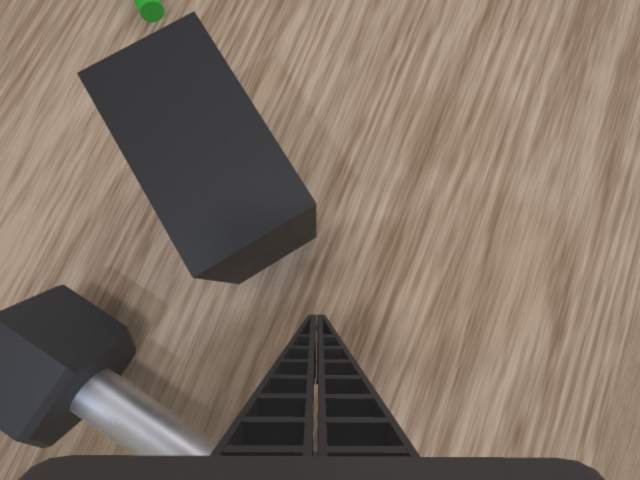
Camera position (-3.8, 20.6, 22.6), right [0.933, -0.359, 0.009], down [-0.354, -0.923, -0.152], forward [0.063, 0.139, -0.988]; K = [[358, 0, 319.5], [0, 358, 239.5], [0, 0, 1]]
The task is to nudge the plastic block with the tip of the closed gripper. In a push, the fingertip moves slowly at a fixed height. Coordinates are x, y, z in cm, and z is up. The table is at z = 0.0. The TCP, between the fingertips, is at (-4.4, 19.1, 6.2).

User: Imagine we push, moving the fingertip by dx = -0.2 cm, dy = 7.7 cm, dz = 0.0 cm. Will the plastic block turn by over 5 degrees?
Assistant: Yes

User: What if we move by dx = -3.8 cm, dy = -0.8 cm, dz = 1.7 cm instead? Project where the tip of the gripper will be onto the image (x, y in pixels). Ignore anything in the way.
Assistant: (232, 393)

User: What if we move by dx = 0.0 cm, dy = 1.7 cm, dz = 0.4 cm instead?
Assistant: (302, 296)

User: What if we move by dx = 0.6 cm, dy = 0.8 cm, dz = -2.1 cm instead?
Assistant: (322, 309)

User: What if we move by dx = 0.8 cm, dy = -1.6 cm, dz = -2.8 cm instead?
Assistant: (340, 350)

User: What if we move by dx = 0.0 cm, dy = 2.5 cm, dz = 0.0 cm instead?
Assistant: (296, 280)

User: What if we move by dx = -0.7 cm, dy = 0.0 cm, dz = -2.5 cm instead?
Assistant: (303, 333)

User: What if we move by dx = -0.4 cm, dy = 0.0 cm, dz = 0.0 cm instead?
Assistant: (308, 335)

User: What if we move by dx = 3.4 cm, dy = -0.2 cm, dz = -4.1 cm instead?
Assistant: (373, 307)
